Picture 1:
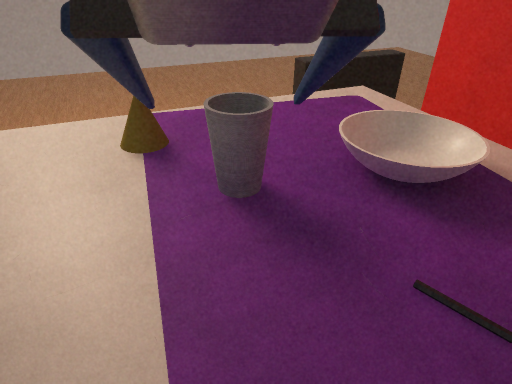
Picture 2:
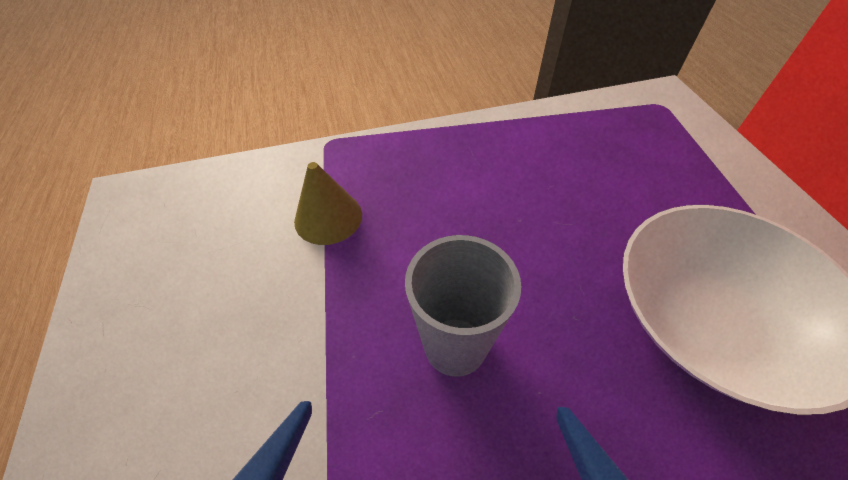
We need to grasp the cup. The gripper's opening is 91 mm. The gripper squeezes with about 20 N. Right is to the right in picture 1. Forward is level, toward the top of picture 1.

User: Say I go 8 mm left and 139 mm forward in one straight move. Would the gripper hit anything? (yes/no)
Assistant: no
